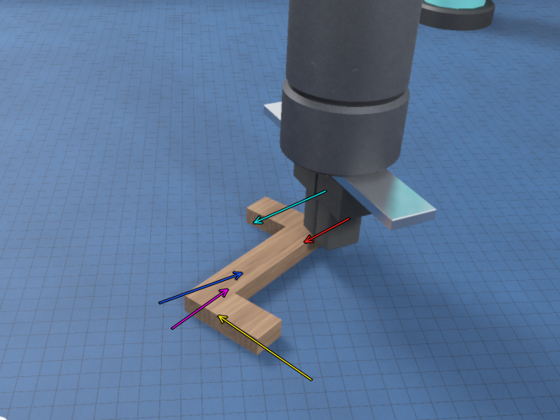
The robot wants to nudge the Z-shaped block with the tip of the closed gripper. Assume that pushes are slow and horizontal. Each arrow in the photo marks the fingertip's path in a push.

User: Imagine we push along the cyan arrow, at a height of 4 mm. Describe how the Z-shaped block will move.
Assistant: It slides, and turns counterclockwise by about 15° (seen from above).
